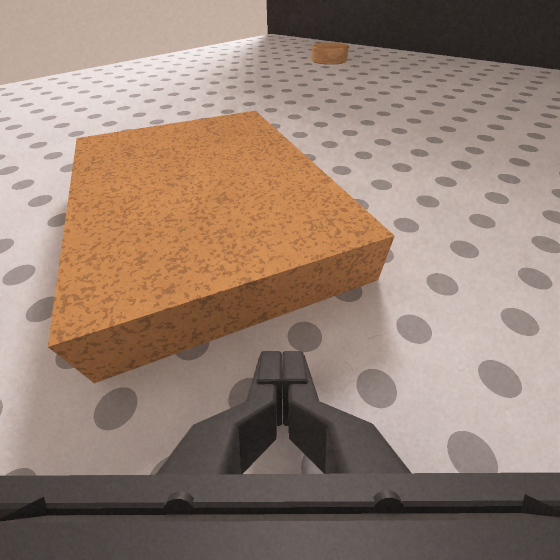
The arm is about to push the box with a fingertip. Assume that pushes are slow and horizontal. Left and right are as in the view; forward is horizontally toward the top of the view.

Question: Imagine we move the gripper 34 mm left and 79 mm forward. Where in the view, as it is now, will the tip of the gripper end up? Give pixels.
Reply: (222, 236)

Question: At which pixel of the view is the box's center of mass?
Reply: (203, 197)

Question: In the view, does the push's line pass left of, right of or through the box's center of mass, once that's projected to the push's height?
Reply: Through it

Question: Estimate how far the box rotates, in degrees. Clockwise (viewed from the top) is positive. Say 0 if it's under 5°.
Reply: 0
